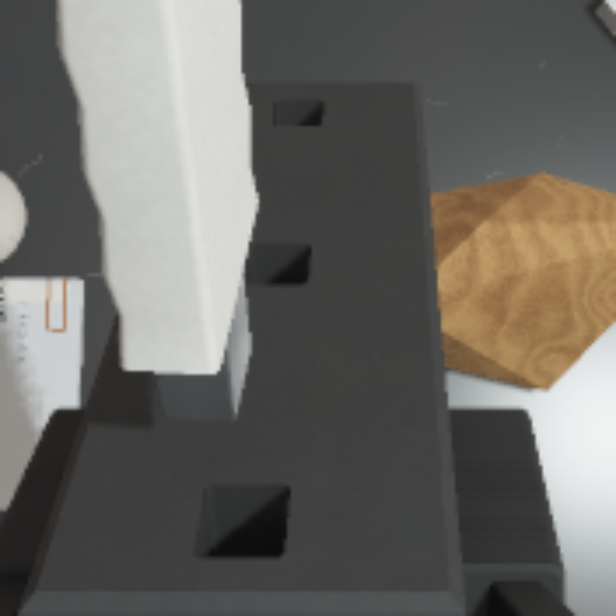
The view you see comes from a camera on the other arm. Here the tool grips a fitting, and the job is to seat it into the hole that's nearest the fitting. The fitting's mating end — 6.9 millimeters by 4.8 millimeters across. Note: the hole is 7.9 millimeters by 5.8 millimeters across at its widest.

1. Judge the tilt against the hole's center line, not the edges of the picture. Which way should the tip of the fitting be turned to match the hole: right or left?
Left

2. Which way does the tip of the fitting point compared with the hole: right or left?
Right

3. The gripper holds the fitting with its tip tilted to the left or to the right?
The tip is tilted to the right.

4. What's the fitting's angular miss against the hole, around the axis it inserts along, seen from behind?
5 degrees clockwise

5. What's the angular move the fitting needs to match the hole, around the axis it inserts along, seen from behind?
5 degrees counterclockwise

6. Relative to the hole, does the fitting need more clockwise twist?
No.

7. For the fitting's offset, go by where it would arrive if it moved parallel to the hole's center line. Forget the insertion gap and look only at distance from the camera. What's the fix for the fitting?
Move it toward the camera.

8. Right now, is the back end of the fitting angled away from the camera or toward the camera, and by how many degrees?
Toward the camera, 15 degrees

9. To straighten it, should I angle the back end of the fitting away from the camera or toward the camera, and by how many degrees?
Away from the camera, 15 degrees

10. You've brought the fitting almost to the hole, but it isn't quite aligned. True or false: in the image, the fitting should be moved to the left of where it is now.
False
